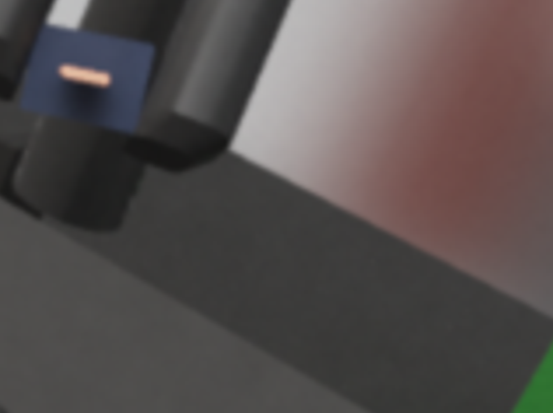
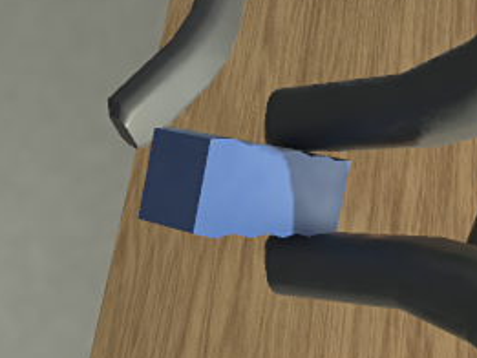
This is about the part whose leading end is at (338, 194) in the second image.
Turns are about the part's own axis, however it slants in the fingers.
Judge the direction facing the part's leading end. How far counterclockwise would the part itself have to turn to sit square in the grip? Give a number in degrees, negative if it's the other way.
-11
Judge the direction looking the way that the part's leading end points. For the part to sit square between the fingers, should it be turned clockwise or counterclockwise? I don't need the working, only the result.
Counterclockwise
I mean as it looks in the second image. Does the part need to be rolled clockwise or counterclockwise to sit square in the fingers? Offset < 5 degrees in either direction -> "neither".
Counterclockwise
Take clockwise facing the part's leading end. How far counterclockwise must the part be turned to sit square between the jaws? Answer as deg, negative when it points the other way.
-11
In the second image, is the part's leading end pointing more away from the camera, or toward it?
Away
